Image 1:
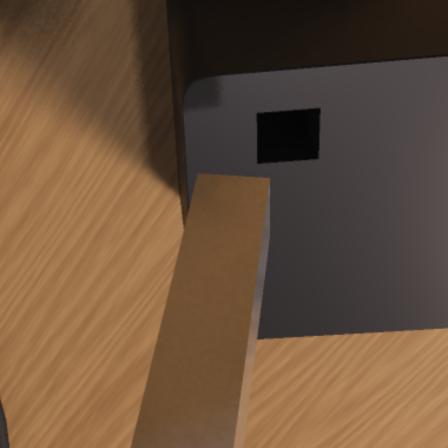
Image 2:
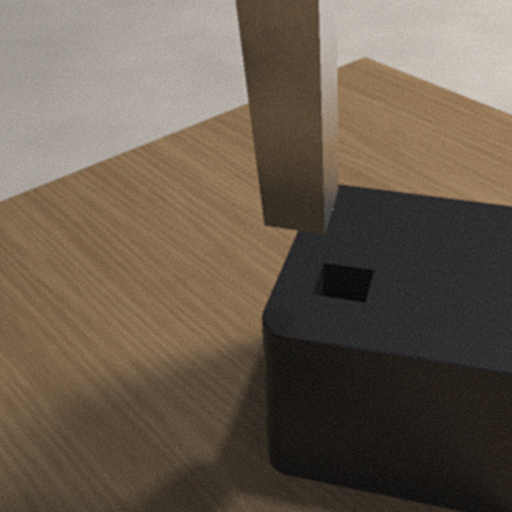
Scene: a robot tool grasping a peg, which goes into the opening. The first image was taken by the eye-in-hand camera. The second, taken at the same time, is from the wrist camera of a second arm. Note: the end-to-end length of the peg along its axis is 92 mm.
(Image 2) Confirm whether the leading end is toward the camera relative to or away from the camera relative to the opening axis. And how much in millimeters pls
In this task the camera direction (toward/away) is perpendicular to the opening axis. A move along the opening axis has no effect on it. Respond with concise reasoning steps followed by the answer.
Image 2: leading end at (301, 207), opening at (343, 282)
Image 1: leading end at (234, 203), opening at (288, 136)
Let g be the gap along the axis, d the offset away from image 2's camera, and s the offset to the right in image 2
s ≈ -9.1 mm
In image 2 it looks 13.6 mm out along the axis: 0.78 g + 0.63 d + 0.02 s = 13.6
In image 1 it looks -11.5 mm across the axis (right is positive): 1.0 d - 0.06 s = -11.5
Solving: g = 27.4 mm, d = -12.0 mm
Answer: Toward, 12.0 mm
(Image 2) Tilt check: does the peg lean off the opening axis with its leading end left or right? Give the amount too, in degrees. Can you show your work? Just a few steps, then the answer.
Leading end at (301, 207)
30 mm back along its center line: (293, 72)
If it were straight, that would be at (301, 49)
The difference has a component of 6.6 px left
At about 6.38 px/mm, that's 6.6 / 6.38 = 1.0 mm
Its rear end leans asin(1.0 / 30) = 2° that way, so its leading end points right
Answer: Right, 2 degrees
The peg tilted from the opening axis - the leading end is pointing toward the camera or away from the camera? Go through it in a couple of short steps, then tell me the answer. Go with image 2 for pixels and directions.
If it were straight, the peg would be seen about 57° from end-on
It's seen about 43° from end-on
Its rear end leans 57 - 43 = 14° toward the camera, so its leading end points away from the camera
Answer: Away
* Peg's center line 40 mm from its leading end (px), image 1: (198, 401)
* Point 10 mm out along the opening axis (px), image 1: (297, 166)
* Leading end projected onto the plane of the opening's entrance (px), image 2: (301, 316)
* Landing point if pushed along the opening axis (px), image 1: (216, 113)
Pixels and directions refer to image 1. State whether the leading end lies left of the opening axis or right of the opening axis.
Left
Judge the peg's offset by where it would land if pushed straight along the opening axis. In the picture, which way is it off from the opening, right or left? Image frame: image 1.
left
